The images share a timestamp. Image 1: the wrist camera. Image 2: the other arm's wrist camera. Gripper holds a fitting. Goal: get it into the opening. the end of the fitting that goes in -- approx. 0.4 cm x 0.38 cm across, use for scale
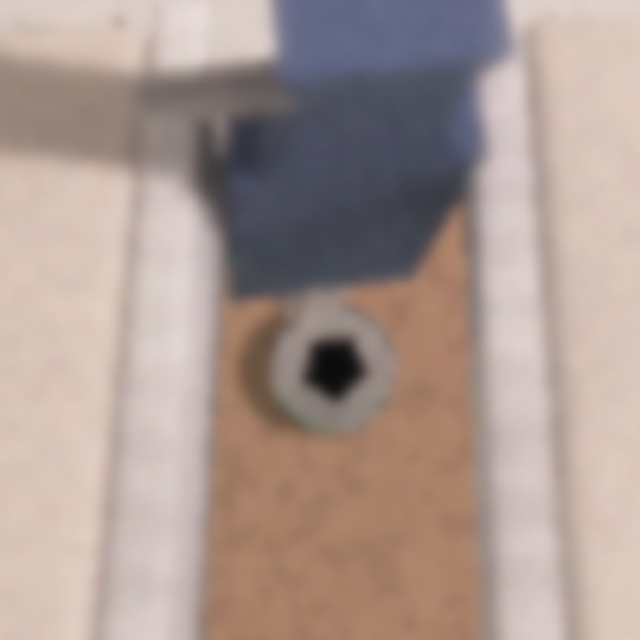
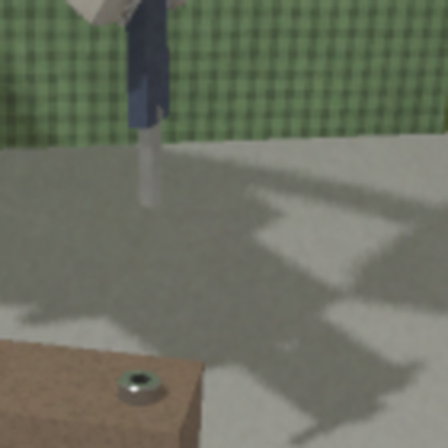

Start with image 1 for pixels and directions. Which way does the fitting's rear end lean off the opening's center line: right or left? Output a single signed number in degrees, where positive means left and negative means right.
-2

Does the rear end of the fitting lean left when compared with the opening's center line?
no

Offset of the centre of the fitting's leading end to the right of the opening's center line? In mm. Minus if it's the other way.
-1.6

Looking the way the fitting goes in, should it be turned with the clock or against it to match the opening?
Against it

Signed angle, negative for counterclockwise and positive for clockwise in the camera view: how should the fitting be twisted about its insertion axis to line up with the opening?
-16°

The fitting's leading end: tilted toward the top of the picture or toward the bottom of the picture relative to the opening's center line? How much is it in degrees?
2 degrees up
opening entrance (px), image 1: (334, 367)
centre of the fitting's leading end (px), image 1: (306, 289)
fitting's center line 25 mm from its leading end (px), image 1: (325, 221)
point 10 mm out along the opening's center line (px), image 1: (334, 348)
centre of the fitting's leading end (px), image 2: (150, 203)
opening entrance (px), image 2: (140, 378)
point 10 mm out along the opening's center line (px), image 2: (141, 331)
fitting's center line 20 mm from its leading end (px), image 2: (148, 92)
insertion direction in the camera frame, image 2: [-0.06, 0.87, 0.49]
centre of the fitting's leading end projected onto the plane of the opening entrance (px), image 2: (145, 376)
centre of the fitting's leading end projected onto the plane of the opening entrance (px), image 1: (309, 365)

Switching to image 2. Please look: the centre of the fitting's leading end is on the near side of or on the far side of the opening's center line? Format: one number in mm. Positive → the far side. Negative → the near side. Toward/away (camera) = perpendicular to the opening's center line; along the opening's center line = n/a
1.3
